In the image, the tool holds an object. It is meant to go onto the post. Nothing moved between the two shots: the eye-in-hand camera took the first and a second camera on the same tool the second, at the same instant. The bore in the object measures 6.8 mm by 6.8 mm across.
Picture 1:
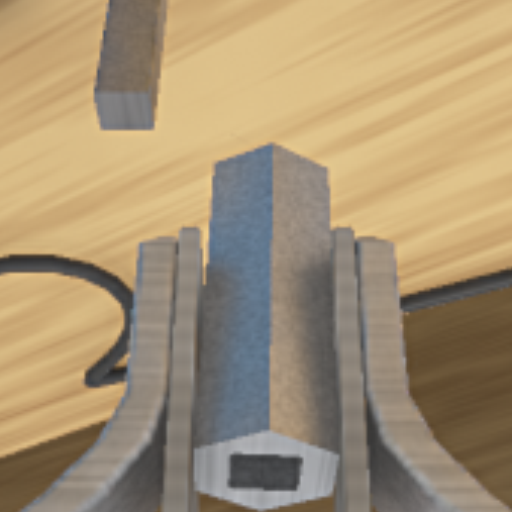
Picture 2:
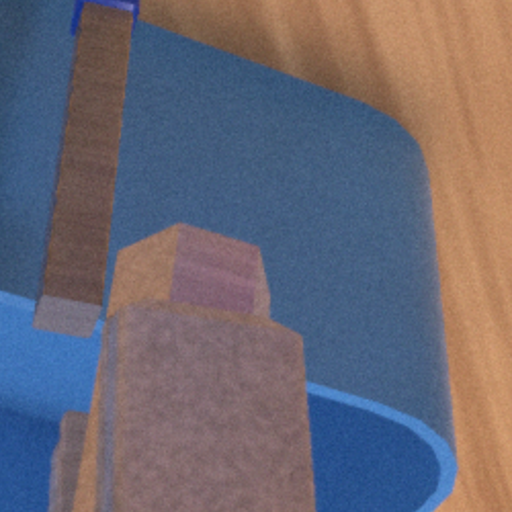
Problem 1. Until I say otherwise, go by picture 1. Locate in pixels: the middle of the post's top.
[124, 111]
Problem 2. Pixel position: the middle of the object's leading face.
[269, 186]
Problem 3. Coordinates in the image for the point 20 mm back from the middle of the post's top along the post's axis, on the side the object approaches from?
[104, 257]
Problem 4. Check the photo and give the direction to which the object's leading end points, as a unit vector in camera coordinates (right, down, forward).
[0.01, -0.68, 0.73]
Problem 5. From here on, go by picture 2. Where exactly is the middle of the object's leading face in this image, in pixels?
[195, 271]
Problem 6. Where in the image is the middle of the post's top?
[66, 317]
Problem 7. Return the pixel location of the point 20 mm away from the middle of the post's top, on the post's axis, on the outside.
[43, 493]
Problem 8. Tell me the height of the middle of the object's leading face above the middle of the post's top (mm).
3 mm
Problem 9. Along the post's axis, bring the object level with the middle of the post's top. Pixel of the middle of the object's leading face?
[196, 243]
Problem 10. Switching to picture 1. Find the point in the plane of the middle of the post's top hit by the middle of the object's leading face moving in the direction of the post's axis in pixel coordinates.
[269, 163]
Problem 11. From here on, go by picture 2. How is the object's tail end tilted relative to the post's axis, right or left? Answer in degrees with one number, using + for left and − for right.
3.3
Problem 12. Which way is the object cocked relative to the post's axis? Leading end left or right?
Right
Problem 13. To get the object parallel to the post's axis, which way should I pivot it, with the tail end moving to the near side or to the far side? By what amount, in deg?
Far side, 0.2°
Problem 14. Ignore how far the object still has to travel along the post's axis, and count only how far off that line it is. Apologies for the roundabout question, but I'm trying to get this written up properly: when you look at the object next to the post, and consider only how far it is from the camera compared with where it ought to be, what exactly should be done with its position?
Move it farther from the camera
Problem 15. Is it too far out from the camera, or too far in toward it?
Too far in toward the camera, 14 mm.
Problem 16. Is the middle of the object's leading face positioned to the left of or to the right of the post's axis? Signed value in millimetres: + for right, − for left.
12
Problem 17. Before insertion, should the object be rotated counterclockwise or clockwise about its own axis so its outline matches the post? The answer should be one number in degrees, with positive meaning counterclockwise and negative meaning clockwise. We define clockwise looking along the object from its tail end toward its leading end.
4.5
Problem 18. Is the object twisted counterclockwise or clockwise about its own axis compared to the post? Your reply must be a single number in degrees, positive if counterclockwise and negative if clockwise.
-4.5
